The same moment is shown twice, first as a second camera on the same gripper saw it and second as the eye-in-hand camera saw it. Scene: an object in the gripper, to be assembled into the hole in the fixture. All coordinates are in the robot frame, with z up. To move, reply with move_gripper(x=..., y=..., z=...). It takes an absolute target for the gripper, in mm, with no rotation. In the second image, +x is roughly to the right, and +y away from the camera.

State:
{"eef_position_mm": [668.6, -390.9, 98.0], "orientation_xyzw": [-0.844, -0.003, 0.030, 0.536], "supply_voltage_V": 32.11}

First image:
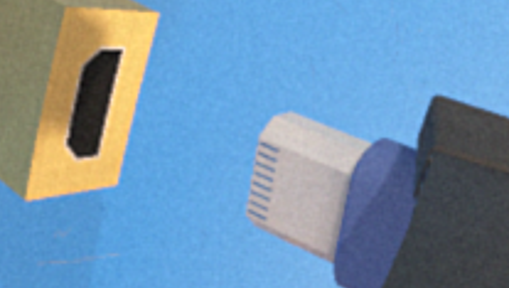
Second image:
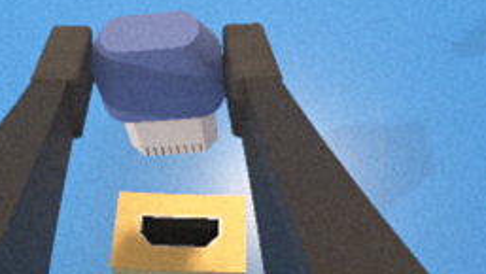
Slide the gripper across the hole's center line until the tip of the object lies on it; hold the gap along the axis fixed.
move_gripper(x=668.6, y=-401.4, z=98.0)
